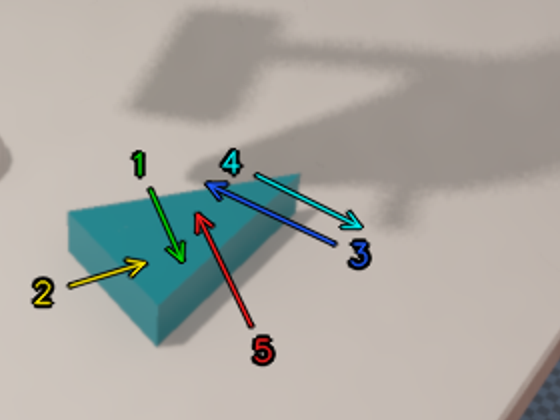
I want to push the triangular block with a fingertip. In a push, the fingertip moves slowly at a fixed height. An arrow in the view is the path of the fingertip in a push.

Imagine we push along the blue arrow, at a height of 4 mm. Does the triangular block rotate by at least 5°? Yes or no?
Yes
